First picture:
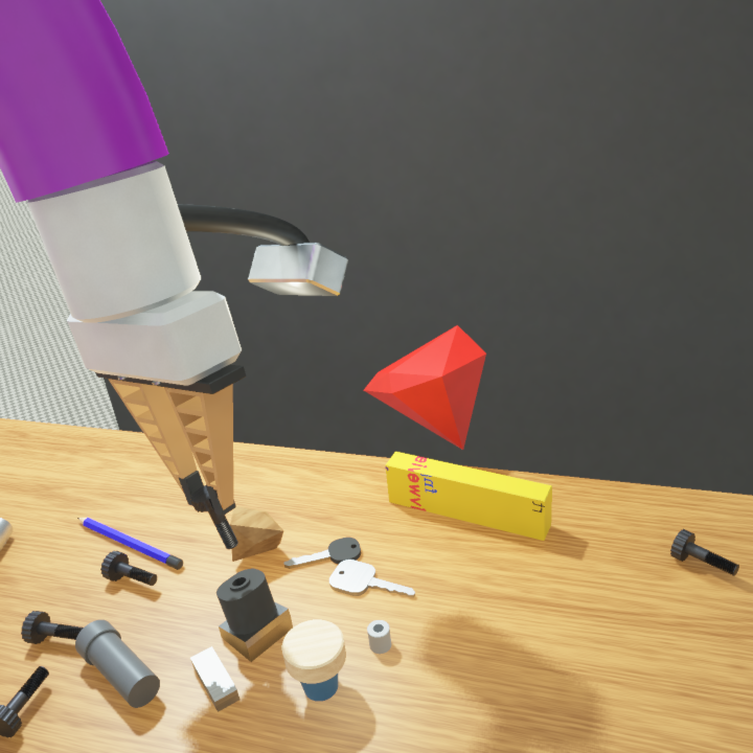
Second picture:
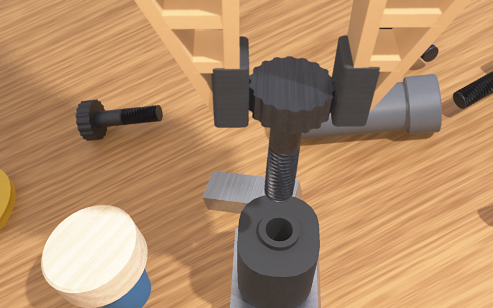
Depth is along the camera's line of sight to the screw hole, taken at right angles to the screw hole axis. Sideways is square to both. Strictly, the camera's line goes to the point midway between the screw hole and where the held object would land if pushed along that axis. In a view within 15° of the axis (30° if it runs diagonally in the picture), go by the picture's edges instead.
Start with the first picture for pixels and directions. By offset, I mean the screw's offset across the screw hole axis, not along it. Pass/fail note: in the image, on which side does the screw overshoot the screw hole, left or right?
Right

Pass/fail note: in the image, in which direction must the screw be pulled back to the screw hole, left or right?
Left

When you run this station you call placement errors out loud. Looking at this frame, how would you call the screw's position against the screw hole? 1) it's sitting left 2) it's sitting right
2

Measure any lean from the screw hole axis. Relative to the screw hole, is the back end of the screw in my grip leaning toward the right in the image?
No

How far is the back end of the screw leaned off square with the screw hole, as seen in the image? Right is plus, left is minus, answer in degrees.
-5°

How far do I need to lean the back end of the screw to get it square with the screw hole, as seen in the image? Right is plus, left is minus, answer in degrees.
5°
